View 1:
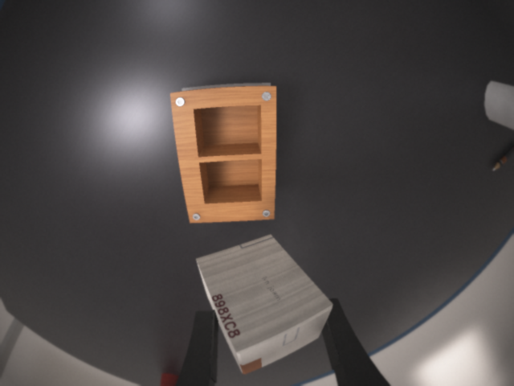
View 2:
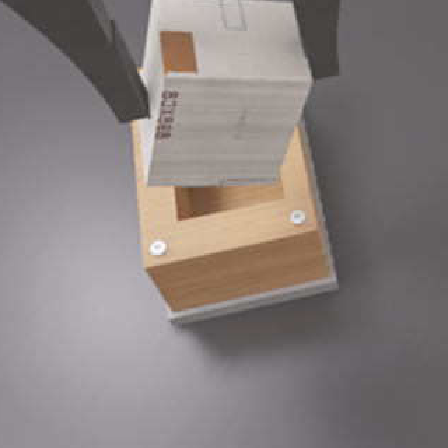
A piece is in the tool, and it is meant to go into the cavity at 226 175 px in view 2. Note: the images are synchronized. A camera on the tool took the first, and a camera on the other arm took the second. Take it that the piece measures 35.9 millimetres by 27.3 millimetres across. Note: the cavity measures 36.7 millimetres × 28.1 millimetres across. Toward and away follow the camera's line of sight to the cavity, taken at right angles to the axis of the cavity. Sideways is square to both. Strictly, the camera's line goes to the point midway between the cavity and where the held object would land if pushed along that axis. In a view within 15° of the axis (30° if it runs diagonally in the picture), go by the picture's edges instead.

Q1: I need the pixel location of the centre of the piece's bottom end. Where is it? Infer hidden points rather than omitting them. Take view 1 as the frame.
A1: [236, 265]

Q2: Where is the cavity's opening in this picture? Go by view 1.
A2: [231, 182]

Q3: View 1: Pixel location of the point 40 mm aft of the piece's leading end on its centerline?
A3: [278, 333]

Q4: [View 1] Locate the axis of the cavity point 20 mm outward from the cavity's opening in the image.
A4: [230, 198]

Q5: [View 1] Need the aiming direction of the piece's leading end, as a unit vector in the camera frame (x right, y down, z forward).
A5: [-0.42, -0.43, 0.80]

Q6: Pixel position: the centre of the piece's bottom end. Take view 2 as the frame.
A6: [205, 148]

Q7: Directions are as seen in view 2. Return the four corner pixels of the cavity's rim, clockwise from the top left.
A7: [170, 154], [273, 132], [285, 198], [177, 222]

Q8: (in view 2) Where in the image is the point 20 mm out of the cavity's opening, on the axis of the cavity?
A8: [213, 142]

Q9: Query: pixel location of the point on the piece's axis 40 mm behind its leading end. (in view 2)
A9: [229, 52]

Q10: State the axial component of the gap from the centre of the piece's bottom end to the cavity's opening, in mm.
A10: 47.1 mm

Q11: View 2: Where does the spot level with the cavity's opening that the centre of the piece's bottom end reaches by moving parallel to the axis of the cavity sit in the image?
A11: [239, 229]

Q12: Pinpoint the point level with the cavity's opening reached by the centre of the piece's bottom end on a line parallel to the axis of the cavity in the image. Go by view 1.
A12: [236, 212]

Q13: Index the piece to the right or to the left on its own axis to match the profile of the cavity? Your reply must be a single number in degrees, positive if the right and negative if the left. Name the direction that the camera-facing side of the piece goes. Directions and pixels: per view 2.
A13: -1

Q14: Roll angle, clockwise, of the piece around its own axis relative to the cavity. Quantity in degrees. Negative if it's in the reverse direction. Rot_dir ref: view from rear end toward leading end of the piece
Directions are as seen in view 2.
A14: -1

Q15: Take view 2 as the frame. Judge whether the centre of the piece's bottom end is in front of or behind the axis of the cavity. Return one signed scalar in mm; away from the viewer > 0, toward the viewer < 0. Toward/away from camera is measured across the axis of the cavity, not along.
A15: -21.8

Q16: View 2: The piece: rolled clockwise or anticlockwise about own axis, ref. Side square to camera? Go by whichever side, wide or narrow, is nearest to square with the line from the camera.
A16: Anticlockwise

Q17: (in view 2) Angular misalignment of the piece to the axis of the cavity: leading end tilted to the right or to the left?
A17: Left

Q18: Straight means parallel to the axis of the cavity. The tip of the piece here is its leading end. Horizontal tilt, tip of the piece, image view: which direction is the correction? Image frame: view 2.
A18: Right

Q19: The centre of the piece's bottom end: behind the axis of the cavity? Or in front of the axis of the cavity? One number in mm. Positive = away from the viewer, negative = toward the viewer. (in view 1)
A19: 21.7

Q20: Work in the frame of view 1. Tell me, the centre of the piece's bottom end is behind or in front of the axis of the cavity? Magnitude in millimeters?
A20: Behind, 21.7 mm
